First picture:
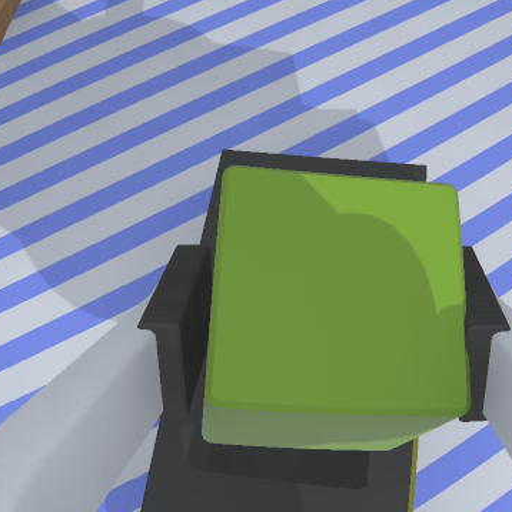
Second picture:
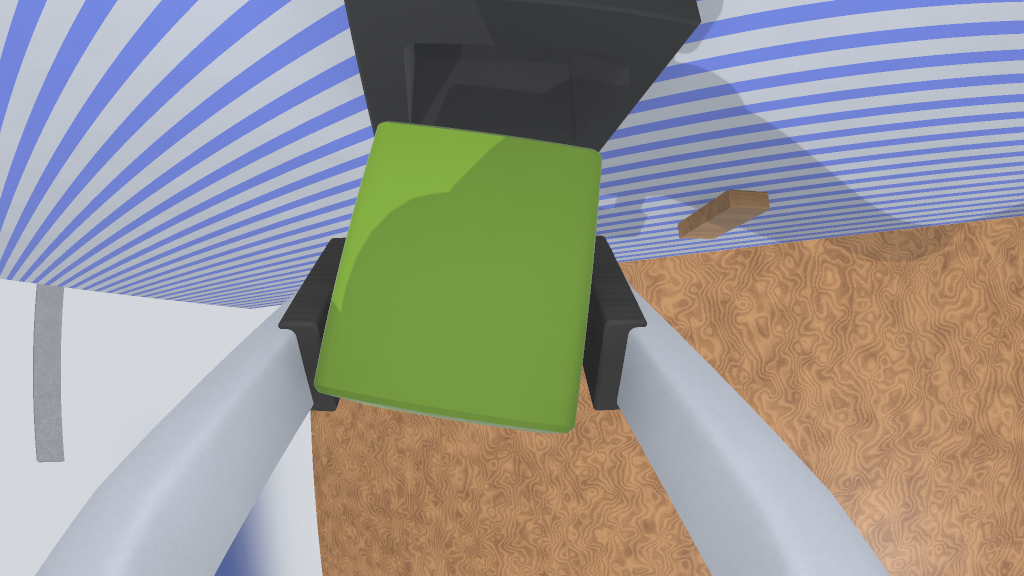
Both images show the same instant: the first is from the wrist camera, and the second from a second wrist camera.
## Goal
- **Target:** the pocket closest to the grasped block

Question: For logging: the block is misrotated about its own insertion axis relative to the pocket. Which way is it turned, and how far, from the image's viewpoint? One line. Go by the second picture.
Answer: counterclockwise 6 degrees

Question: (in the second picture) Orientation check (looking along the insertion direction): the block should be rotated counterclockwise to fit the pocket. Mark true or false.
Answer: False

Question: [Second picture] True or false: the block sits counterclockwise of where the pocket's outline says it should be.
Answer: True.

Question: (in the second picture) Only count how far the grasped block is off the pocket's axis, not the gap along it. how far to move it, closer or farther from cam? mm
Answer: closer, 3.3 mm

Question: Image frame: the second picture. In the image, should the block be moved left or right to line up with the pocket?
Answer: Right

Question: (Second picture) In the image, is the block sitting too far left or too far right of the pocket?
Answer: Left

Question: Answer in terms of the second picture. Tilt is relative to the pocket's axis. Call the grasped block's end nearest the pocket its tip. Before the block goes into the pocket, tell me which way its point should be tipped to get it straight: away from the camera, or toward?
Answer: Toward

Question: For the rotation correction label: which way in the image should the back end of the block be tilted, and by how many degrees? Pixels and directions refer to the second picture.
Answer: Right, 10°

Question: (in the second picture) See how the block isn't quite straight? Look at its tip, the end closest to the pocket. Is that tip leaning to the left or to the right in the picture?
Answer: Right
